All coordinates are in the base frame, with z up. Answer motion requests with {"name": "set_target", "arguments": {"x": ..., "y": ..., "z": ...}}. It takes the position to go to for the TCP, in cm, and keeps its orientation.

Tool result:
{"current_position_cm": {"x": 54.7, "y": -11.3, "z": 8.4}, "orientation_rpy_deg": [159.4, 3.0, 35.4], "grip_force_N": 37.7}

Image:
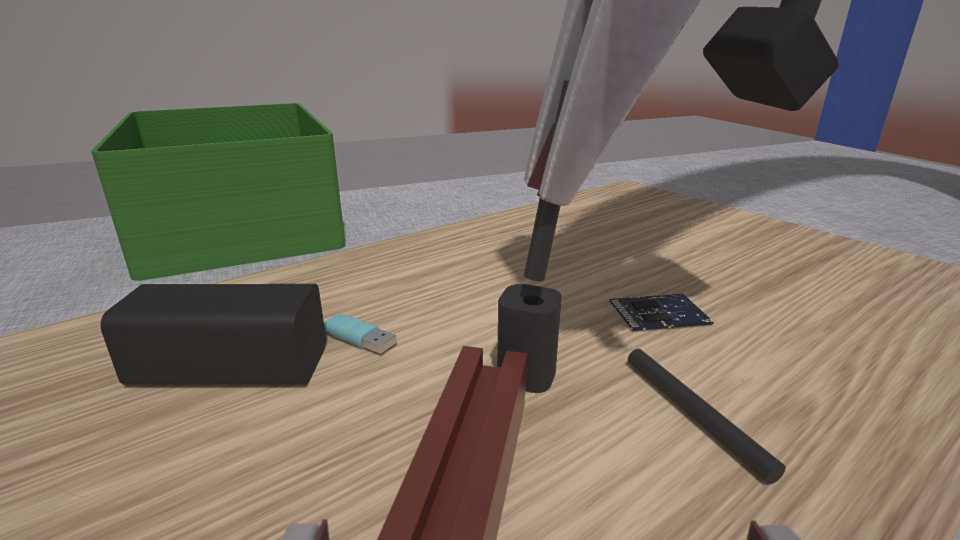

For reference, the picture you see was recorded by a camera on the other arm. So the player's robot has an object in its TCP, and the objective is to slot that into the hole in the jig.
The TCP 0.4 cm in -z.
{"name": "set_target", "arguments": {"x": 54.7, "y": -11.3, "z": 8.0}}
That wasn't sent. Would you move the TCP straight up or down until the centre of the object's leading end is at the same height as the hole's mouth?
{"name": "set_target", "arguments": {"x": 54.7, "y": -11.3, "z": 7.3}}
